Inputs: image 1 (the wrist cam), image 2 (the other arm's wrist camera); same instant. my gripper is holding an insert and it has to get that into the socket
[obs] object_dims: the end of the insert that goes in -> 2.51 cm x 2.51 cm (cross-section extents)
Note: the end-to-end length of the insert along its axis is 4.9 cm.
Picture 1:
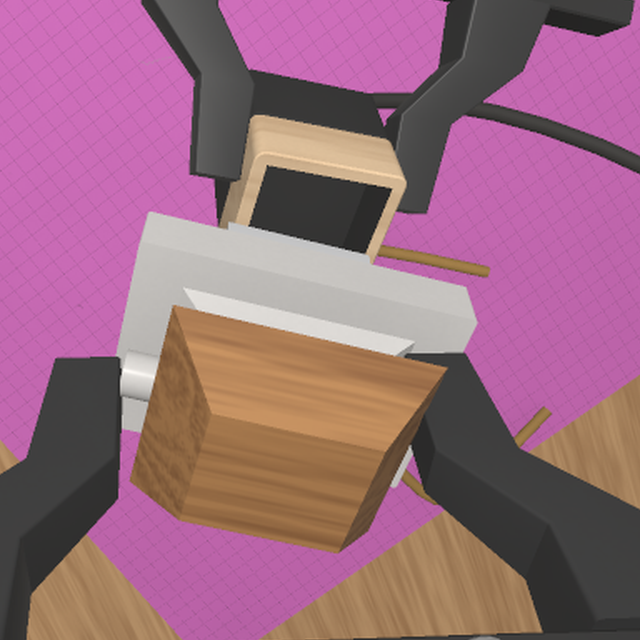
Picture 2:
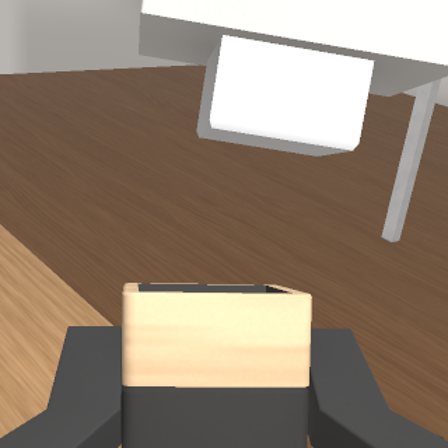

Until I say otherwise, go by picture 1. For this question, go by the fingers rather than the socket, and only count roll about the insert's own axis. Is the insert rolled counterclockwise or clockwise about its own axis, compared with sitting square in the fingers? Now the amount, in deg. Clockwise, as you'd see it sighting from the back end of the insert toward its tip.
Clockwise, 12°
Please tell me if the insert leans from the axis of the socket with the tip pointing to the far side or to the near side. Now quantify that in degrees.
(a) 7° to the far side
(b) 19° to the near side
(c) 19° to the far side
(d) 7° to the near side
a
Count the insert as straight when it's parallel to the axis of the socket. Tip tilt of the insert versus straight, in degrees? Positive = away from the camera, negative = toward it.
+7°
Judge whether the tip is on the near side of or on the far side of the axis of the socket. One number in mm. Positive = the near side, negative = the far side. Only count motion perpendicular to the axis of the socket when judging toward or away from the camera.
6.5
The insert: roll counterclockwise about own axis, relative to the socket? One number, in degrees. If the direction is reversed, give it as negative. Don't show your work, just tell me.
0
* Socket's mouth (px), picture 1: (311, 230)
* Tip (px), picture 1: (280, 294)
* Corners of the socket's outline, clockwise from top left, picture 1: (267, 165), (392, 188), (350, 289), (234, 270)
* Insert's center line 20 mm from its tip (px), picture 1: (279, 360)
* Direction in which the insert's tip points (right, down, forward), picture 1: [0.05, -0.56, 0.83]
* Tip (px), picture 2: (269, 143)
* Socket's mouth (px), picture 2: (209, 288)
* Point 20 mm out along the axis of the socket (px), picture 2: (211, 179)
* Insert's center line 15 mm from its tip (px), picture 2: (283, 58)
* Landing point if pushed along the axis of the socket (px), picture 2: (265, 289)
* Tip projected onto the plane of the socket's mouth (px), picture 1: (267, 213)
